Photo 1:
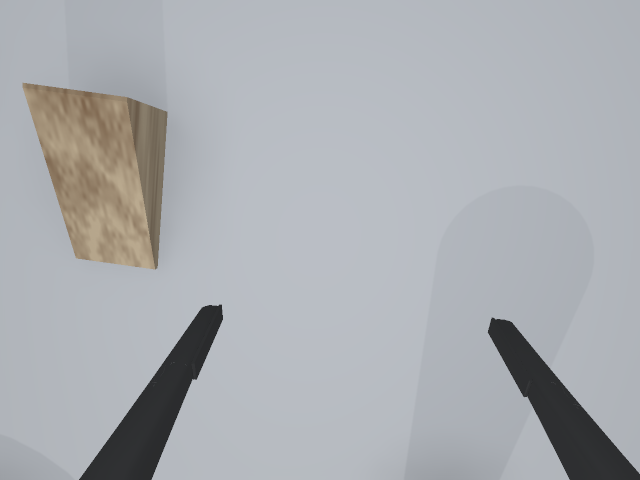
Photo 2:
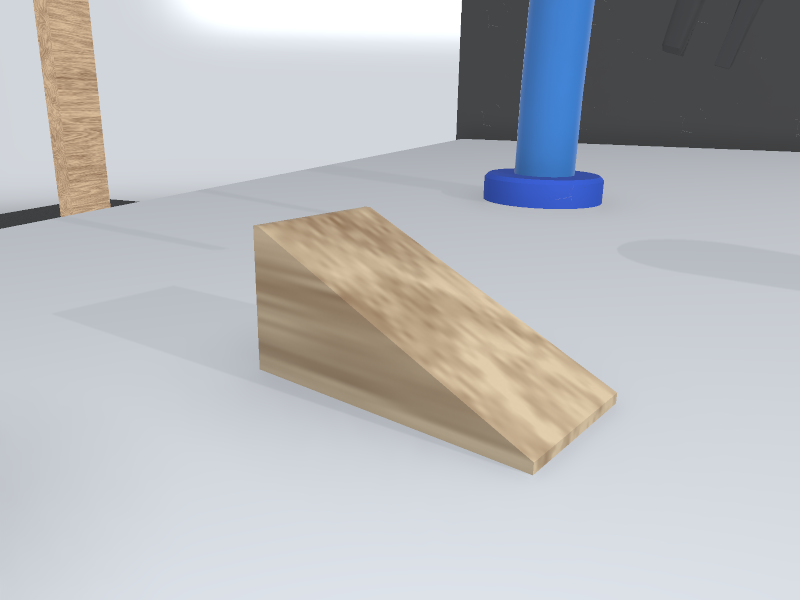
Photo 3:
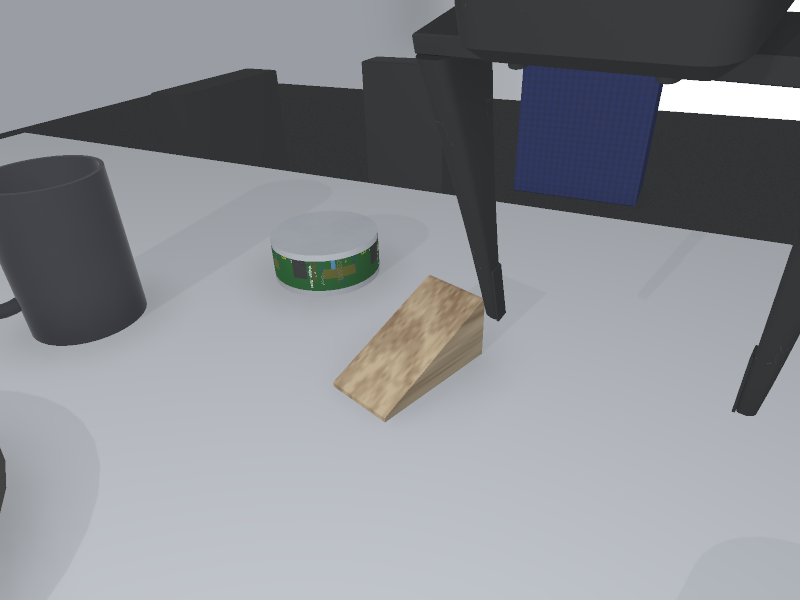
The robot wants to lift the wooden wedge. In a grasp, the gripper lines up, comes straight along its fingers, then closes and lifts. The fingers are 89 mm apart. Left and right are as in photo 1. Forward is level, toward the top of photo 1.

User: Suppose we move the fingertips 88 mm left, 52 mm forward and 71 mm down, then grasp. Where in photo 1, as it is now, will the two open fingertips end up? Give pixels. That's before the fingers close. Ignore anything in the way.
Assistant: [82, 160] and [260, 167]

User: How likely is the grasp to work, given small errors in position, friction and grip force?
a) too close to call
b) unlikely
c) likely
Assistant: b

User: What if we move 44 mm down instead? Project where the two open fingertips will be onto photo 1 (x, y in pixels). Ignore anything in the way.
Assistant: [249, 277] and [449, 286]

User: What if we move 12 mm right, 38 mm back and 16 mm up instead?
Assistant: [253, 444] and [540, 461]

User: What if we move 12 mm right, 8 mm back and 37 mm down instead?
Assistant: [274, 298] and [481, 308]

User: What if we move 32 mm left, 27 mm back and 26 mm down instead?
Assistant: [166, 349] and [380, 360]

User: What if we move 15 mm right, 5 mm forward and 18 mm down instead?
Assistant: [275, 282] and [512, 293]

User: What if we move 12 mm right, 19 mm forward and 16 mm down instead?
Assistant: [264, 246] and [508, 257]
